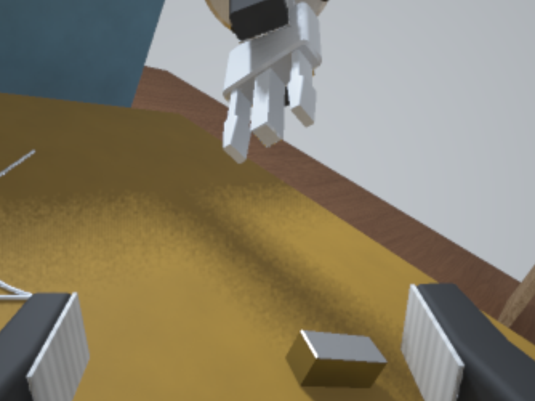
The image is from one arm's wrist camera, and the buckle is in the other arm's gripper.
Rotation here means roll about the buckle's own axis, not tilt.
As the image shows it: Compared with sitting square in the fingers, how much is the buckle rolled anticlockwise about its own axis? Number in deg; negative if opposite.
18
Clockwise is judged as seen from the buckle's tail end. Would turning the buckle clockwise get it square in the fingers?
no
